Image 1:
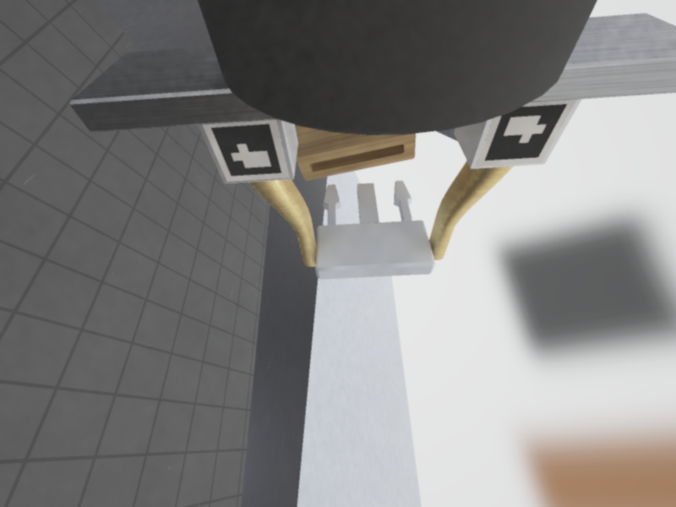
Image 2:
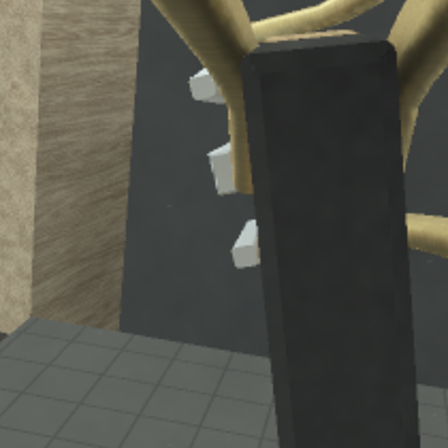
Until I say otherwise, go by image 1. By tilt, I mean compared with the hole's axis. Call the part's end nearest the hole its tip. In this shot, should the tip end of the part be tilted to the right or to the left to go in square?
It should be tilted to the left.
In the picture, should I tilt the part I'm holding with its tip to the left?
Yes
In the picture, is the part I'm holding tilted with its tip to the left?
No
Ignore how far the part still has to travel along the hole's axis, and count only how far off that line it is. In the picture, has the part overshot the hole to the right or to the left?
It has overshot to the right.
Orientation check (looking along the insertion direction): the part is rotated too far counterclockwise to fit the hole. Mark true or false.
False
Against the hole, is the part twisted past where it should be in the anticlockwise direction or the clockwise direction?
clockwise
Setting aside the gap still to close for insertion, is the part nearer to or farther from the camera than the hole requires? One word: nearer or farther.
farther
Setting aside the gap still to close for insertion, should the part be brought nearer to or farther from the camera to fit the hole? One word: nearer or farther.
nearer
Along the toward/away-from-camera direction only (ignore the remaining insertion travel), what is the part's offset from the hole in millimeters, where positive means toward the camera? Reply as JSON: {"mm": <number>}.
{"mm": -16}
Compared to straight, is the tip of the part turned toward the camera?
No
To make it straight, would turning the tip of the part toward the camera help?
Yes
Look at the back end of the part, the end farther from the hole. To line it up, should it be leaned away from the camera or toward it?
Away
